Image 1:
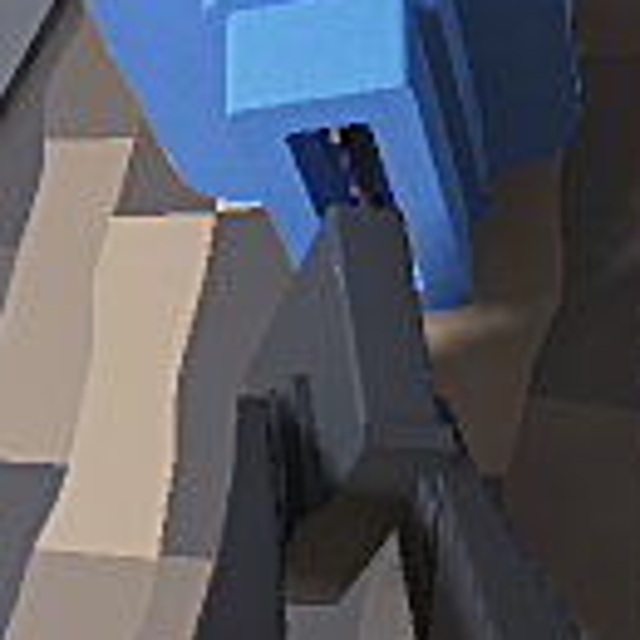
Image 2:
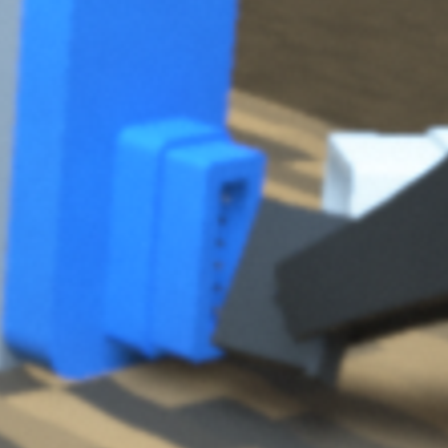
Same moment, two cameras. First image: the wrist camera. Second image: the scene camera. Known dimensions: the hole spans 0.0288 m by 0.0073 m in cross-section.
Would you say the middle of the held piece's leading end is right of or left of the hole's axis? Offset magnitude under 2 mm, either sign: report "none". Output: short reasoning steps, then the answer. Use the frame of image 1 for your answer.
Leading end at (317, 298), hole at (359, 218)
Gap along the axis ≈ 7.3 mm
Pushed straight in, it lands at (317, 228)
Its miss has a component of 42.8 px left
Scale that way ≈ 11.02 px/mm
Offset = 42.8 / 11.02 = 3.9 mm
=> Left
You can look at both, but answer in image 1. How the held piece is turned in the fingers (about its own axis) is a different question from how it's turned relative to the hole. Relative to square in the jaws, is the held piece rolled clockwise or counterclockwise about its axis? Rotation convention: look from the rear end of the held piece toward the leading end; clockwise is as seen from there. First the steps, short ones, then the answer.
Across its leading end, its midline runs from (281, 296) to (353, 300)
Square in the fingers, that would run from (280, 300) to (354, 296)
So it's rolled about 13° clockwise
=> Clockwise
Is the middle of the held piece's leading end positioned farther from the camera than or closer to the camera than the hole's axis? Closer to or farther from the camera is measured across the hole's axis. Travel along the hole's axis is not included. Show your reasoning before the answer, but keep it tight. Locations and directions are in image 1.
Image 1: leading end at (317, 298), hole at (359, 218)
Image 2: leading end at (243, 275), hole at (228, 257)
Let g be the gap along the axis, d the offset away from image 1's camera, and s the offset to the right in image 1
s ≈ -3.9 mm
In image 1 it looks 7.0 mm out along the axis: 0.85 g + 0.53 d + 0.01 s = 7.0
In image 2 it looks 2.3 mm across the axis (down is positive): 0.99 d - 0.16 s = 2.3
Solving: g = 7.2 mm, d = 1.7 mm
=> Farther
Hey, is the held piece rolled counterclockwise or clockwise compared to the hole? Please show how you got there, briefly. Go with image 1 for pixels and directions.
Across its leading end, its midline runs from (281, 296) to (353, 300)
Matched to the hole, that would run from (281, 306) to (354, 290)
So it's rolled about 30° clockwise
=> Clockwise
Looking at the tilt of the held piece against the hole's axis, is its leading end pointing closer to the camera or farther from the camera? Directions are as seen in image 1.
Farther
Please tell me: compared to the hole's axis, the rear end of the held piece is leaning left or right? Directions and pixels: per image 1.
Right
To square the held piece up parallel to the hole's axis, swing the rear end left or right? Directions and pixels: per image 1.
Left
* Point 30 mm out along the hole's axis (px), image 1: (366, 527)
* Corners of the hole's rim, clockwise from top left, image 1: (283, 134), (369, 121), (425, 290), (351, 299)
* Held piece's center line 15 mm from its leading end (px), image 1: (338, 445)
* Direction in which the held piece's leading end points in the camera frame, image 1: [-0.08, -0.86, 0.51]
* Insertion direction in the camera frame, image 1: [0.02, -0.89, 0.45]
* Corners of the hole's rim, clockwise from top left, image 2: (221, 182), (248, 177), (236, 329), (208, 336)
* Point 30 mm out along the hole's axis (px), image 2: (356, 299)
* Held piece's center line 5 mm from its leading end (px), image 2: (266, 280)
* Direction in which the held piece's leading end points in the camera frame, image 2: [-0.75, -0.17, 0.63]
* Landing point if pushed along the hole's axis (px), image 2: (212, 265)
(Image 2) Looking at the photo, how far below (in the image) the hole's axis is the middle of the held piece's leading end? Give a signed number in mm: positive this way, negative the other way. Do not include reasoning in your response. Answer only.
+2.3
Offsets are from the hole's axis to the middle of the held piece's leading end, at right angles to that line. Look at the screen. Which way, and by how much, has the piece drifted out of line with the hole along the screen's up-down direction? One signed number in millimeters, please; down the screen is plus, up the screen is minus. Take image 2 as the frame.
+2.3 mm
